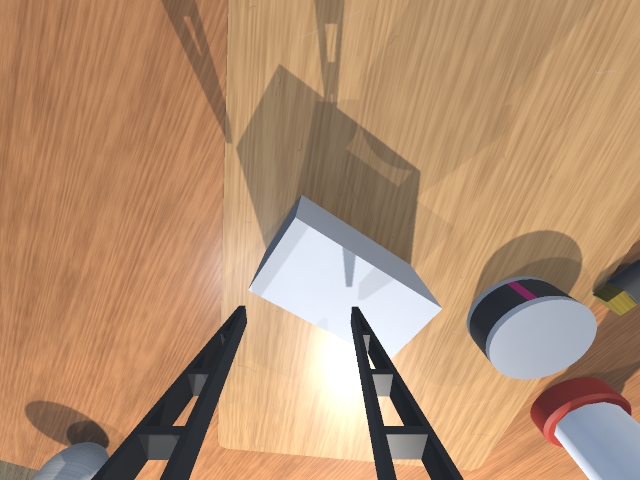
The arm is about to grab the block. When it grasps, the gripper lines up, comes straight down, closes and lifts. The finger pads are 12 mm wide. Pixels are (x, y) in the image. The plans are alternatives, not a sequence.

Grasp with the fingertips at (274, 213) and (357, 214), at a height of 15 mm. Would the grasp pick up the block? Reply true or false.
false

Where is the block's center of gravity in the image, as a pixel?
(342, 275)

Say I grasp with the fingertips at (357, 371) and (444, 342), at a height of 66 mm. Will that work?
No.
